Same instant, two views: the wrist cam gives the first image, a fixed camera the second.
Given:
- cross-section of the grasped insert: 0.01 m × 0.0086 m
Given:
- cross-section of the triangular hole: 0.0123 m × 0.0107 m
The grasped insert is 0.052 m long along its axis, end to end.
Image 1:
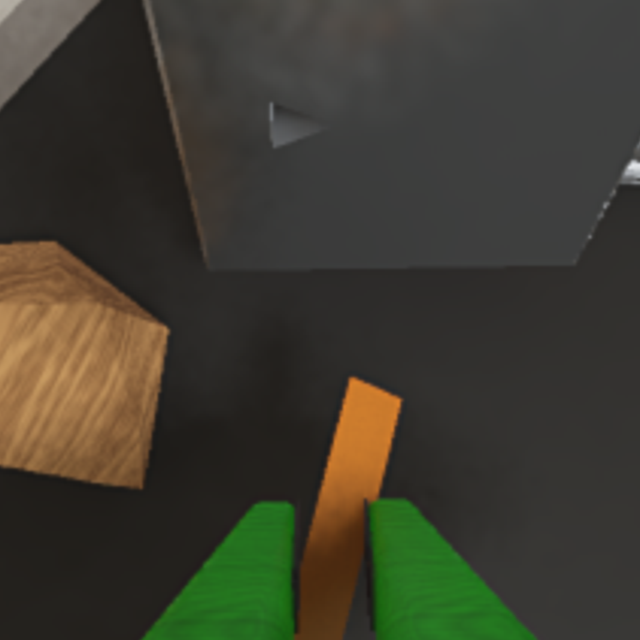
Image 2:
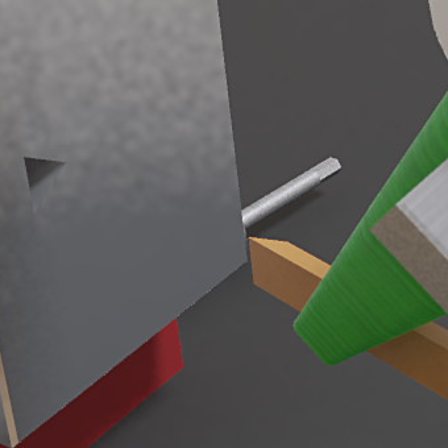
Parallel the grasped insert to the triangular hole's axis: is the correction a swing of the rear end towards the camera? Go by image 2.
No
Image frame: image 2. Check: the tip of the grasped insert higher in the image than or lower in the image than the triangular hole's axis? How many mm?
2.9 mm lower
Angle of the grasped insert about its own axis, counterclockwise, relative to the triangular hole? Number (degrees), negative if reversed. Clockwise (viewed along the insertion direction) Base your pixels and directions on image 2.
+1
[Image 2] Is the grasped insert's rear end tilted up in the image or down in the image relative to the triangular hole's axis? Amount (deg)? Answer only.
10 degrees down
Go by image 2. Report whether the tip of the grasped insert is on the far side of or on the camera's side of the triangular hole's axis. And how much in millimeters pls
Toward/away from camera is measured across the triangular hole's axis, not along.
16.1 mm to the far side
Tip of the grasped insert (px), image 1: [367, 390]
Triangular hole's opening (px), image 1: [292, 125]
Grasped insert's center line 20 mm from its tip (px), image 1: [338, 505]
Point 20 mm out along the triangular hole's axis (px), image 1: [294, 234]
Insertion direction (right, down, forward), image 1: [-0.03, -0.96, 0.27]
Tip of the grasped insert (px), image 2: [262, 253]
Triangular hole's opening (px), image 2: [41, 177]
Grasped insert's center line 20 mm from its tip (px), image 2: [336, 296]
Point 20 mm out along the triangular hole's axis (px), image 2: [121, 199]
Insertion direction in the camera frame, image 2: [-0.77, -0.18, 0.62]
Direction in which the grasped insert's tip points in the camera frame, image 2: [-0.57, -0.31, 0.76]
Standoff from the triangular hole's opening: 42.2 mm
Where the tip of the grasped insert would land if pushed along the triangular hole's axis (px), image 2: [89, 206]
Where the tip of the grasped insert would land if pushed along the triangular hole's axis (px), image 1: [359, 166]
